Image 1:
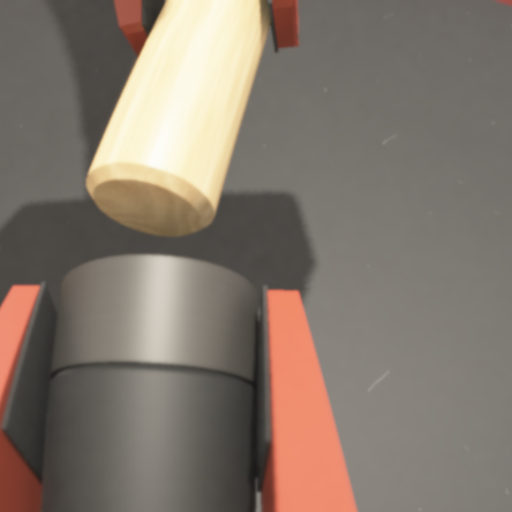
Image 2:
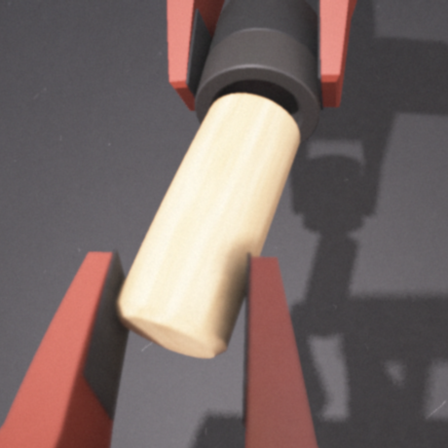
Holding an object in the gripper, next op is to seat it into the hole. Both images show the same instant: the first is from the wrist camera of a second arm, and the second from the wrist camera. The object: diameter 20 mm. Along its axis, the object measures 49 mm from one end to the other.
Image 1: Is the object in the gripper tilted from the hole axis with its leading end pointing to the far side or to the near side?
Far side

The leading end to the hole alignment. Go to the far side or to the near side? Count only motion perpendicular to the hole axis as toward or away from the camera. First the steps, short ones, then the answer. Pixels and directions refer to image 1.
Image 1: leading end at (146, 209), hole at (159, 294)
Image 2: leading end at (255, 124), hole at (256, 114)
Let g be the gap along the axis, d the offset away from image 1's camera, and s the offset to the right in image 1
s ≈ -3.2 mm
In image 1 it looks 12.5 mm out along the axis: 0.94 g - 0.35 d - 0.01 s = 12.5
In image 2 it looks 2.2 mm out along the axis: 0.71 g + 0.65 d + 0.28 s = 2.2
Solving: g = 10.7 mm, d = -6.9 mm
Answer: Far side

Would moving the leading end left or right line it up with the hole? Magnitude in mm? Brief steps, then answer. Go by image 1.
Leading end at (146, 209), hole at (159, 294)
Gap along the axis ≈ 10.7 mm
Pushed straight in, it lands at (139, 275)
Its miss has a component of 21.5 px left
Scale that way ≈ 6.8 px/mm
Offset = 21.5 / 6.8 = 3.2 mm
Answer: 3.2 mm right

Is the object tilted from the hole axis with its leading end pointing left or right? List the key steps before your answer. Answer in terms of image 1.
Leading end at (146, 209)
30 mm back along its center line: (197, 66)
If it were straight, that would be at (164, 66)
The difference has a component of 33.4 px right
At about 5.7 px/mm, that's 33.4 / 5.7 = 5.9 mm
Its rear end leans asin(5.9 / 30) = 11° that way, so its leading end points left
Answer: Left
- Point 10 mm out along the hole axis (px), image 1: (164, 236)
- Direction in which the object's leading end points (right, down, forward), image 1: [-0.22, 0.94, -0.27]
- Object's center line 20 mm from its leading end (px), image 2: (223, 197)
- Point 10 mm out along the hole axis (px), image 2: (251, 144)
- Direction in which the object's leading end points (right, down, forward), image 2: [0.29, -0.88, 0.38]
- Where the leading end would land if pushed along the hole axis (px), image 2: (260, 91)

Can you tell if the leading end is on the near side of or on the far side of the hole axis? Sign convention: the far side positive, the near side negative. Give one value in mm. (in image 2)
-7.6

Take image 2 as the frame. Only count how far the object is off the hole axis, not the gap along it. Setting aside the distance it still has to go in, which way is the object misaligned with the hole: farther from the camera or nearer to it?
Nearer

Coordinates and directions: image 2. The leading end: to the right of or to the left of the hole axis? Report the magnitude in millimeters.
0.2 mm right

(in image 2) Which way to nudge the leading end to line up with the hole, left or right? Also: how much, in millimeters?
0.2 mm left

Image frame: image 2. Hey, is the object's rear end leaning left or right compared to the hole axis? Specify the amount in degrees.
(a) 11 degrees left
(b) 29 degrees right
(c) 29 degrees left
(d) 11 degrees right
a

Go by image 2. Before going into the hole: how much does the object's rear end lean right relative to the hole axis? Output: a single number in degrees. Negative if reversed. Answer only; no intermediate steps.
-11
